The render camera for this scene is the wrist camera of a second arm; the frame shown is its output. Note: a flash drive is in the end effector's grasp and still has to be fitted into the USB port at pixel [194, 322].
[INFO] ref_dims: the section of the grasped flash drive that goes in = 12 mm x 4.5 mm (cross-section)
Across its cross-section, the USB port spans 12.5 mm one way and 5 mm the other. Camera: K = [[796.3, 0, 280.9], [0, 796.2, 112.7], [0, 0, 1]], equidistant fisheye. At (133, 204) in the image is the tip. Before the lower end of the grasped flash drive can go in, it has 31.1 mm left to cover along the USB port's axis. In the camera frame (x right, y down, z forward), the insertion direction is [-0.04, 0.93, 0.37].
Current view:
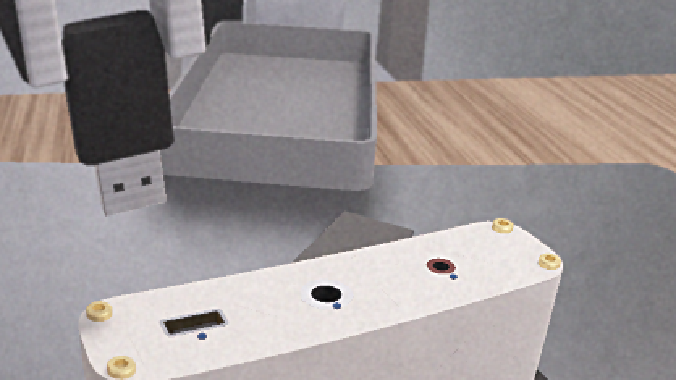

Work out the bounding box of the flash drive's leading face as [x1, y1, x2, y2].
[100, 191, 166, 217]
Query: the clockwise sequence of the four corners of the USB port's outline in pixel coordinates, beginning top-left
(162, 321), (217, 310), (225, 323), (169, 335)
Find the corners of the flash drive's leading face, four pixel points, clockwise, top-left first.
(100, 205), (160, 191), (166, 202), (105, 217)
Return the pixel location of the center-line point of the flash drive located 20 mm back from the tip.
(119, 109)
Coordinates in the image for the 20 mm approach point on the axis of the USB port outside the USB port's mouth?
(192, 242)
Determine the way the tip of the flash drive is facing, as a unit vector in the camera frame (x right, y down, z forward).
[0.03, 0.89, 0.45]
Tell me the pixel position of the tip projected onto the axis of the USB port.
(191, 194)
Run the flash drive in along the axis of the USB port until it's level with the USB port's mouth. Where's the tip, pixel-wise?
(141, 334)
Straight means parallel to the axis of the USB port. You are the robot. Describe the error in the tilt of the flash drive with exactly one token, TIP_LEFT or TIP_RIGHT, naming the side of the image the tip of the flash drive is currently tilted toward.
TIP_RIGHT
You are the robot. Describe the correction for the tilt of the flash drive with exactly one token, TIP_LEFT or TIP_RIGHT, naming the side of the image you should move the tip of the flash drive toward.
TIP_LEFT
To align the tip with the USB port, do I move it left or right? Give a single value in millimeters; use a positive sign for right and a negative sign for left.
11.3
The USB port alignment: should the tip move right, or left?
right
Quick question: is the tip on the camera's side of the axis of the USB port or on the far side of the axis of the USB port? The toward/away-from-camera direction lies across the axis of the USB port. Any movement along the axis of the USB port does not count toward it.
camera's side
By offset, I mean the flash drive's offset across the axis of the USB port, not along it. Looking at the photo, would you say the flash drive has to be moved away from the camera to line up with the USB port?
Yes
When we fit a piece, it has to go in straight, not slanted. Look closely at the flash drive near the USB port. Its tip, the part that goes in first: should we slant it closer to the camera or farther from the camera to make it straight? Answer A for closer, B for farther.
A
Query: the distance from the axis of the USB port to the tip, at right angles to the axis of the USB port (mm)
11.9
